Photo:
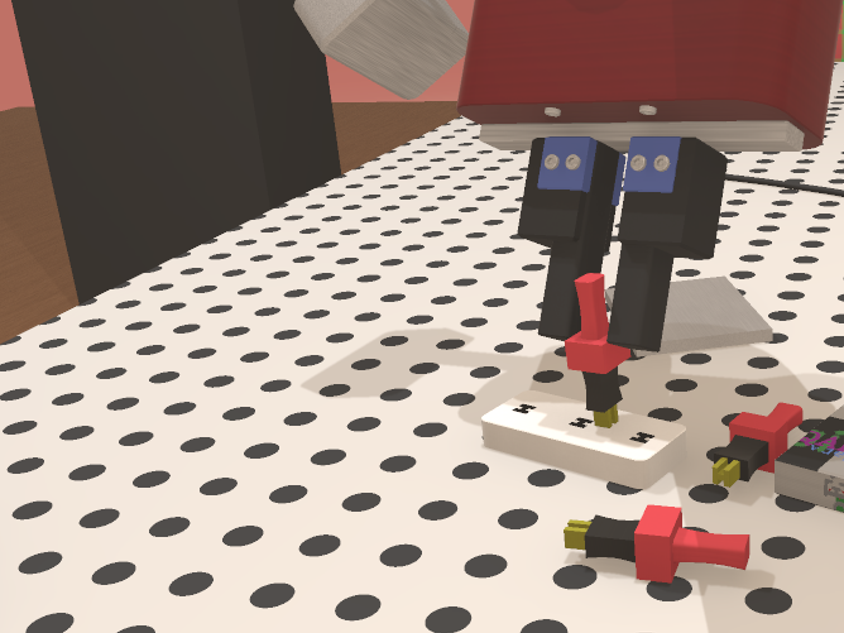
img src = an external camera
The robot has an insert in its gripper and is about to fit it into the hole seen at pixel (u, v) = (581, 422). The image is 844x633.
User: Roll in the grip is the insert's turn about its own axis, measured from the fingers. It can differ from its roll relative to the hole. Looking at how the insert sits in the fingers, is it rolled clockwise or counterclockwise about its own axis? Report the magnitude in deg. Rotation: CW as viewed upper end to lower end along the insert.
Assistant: Can't tell exactly from this view: probably between 23° clockwise and 11° counterclockwise. A closer look or another angle would help.
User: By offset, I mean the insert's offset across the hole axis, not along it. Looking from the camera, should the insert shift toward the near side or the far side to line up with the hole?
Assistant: Far side
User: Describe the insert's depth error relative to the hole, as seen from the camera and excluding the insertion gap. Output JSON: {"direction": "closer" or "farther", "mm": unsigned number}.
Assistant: {"direction": "closer", "mm": 3.5}
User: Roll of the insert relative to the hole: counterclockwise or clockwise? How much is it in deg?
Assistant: Hard to tell from this view: somewhere between 23° clockwise and 11° counterclockwise. I'd look again from closer, or from another side.
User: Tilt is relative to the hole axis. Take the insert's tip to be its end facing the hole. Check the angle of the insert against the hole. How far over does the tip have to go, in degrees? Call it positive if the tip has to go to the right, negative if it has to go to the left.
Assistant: -3°
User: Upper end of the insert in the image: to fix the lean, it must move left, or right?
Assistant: right
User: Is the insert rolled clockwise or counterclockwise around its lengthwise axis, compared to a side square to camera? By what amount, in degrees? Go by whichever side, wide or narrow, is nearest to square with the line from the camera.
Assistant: Unclear from this view: probably between 46° clockwise and 12° clockwise. A closer look or another angle would help.
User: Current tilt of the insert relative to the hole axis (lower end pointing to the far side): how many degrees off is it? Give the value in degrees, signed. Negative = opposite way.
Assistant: -1
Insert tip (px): [606, 423]
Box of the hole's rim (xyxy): [569, 417, 593, 428]
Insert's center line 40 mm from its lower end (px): [592, 304]
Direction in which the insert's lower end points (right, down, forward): [0.12, 0.94, 0.32]
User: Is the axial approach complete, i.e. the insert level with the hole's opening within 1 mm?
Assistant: Yes
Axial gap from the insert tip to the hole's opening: 0.7 mm
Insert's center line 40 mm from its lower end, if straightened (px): [599, 304]
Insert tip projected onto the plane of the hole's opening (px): [606, 425]
